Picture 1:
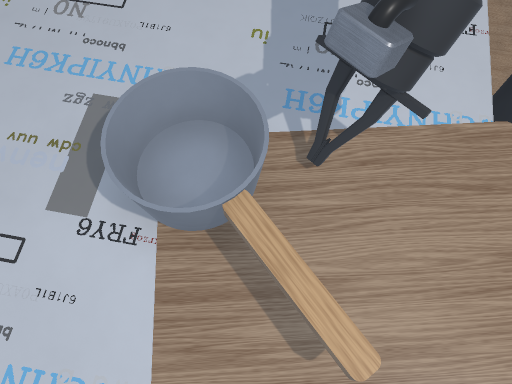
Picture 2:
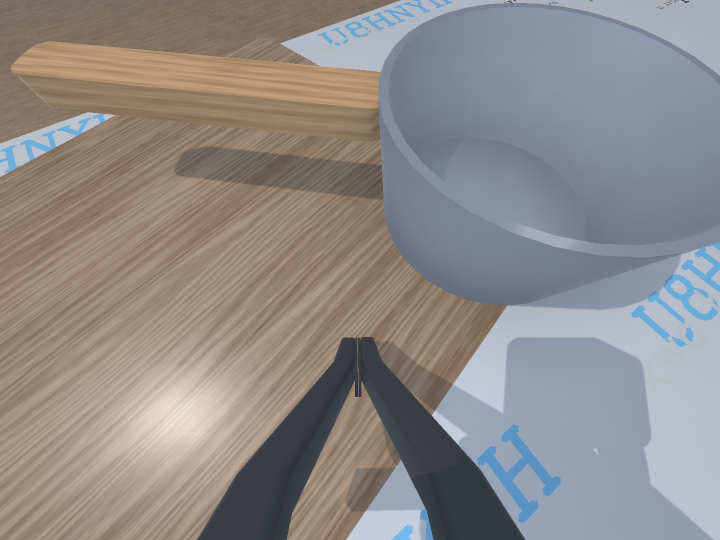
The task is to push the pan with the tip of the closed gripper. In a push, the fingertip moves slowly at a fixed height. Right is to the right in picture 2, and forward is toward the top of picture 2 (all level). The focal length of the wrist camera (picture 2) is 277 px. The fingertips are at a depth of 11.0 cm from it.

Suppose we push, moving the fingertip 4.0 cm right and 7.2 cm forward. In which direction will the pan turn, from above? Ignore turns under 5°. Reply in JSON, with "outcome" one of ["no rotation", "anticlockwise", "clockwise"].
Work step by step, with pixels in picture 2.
The push goes from (357, 348) to (436, 202).
In picture 2, it goes mostly up.
The center of mass is at (483, 173). Projected to the push's height, it's at (473, 192).
The push's line passes left of the center of mass.
Pushing up, left of the center of mass, turns it clockwise.
Answer: {"outcome": "clockwise"}

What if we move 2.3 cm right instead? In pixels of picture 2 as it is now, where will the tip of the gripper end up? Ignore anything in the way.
(416, 348)

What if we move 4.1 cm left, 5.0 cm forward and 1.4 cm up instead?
(262, 223)
